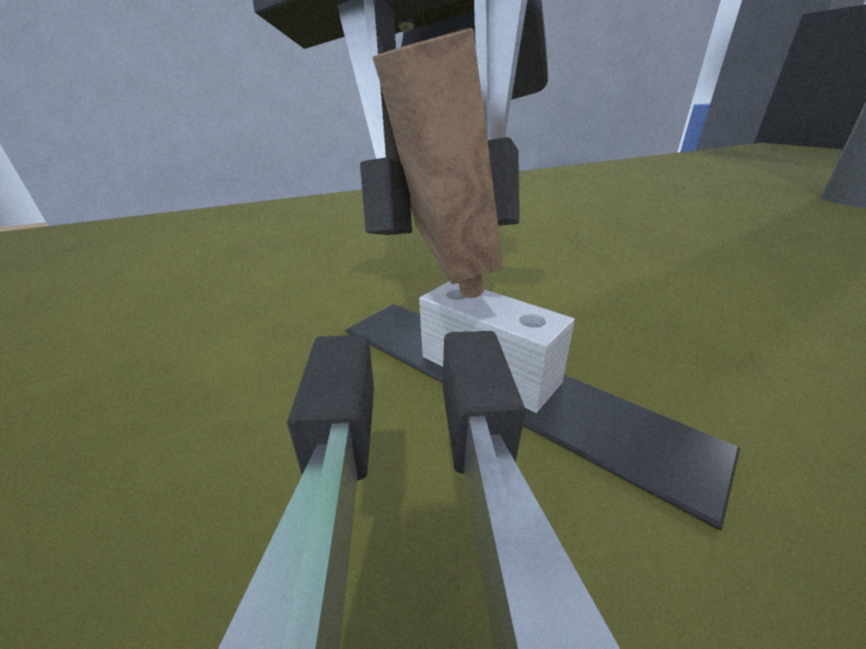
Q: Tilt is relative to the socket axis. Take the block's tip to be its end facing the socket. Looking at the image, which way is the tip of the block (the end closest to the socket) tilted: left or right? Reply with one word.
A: right
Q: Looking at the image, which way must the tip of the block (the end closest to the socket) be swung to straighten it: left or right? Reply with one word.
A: left
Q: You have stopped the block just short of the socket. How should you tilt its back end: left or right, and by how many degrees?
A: Right, 10°
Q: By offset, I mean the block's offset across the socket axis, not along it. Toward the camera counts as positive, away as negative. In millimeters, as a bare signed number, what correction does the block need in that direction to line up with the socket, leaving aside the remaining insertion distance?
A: 4
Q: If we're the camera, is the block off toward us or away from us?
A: away from us
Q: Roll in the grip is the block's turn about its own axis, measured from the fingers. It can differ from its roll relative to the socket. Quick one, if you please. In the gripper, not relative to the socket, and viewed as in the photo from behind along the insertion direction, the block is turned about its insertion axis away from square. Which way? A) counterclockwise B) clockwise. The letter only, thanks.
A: A
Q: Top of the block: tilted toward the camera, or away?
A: Toward
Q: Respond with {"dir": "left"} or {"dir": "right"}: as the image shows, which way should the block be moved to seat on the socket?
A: {"dir": "right"}
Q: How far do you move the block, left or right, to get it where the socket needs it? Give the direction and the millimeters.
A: 12 mm right
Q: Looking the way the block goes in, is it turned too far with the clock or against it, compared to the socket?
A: With it
